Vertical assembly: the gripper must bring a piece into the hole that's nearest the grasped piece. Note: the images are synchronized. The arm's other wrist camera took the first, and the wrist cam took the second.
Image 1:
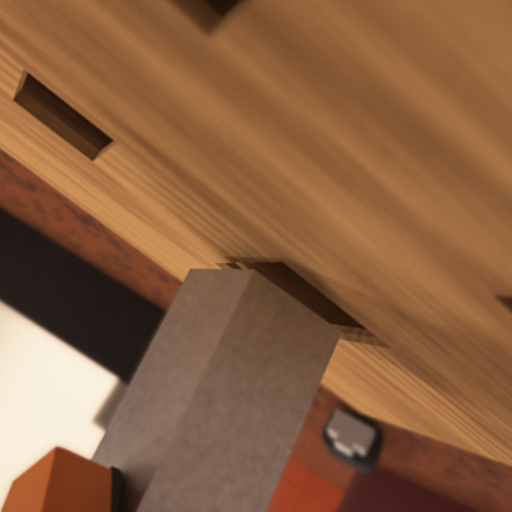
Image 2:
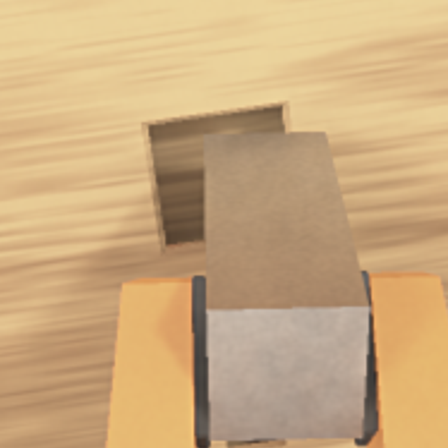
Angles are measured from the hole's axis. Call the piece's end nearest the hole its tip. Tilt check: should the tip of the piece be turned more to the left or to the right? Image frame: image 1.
right
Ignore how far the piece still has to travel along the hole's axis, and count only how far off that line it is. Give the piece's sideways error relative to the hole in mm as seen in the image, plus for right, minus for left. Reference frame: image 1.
-3.9 mm
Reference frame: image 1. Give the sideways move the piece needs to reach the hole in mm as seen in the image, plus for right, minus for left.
+3.9 mm
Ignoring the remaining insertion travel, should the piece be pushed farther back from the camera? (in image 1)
Yes.
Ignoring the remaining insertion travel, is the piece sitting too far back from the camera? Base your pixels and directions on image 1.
No.
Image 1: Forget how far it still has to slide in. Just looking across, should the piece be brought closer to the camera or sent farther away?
farther away
